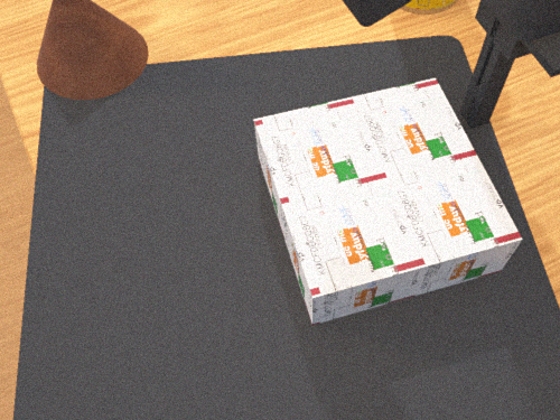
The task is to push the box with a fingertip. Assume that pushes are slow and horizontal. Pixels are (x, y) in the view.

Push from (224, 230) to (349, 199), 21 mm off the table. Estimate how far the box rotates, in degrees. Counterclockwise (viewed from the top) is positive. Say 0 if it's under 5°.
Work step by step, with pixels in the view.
In the view, it goes mostly right.
The center of mass is at (377, 195).
The push's line passes through the center of mass.
Pushing right, through the center of mass, slides it with almost no turn.
Answer: 0
